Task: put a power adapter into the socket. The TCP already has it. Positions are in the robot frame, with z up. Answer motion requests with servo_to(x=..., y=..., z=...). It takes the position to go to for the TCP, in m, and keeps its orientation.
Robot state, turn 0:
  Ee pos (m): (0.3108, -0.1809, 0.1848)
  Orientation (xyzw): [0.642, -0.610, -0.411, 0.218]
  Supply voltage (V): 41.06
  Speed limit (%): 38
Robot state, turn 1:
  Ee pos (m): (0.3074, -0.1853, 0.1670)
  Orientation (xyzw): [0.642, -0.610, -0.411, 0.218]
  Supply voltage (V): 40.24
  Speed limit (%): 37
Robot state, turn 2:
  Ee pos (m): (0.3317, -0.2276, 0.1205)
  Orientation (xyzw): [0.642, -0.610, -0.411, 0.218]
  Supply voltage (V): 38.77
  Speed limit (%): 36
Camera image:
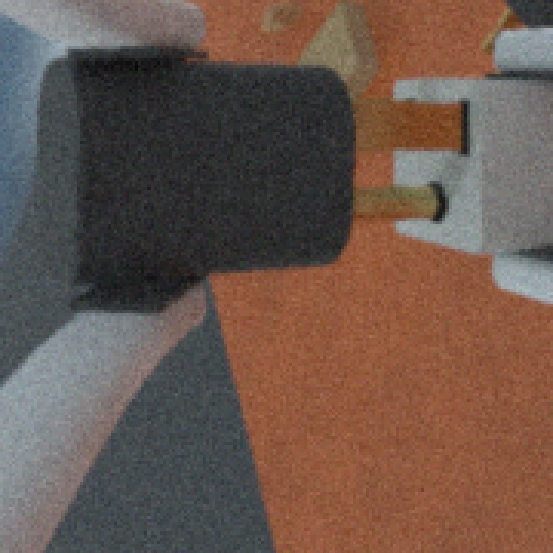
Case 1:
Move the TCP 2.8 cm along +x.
servo_to(x=0.3597, y=-0.2276, z=0.1205)
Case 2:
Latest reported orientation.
[0.642, -0.610, -0.411, 0.218]
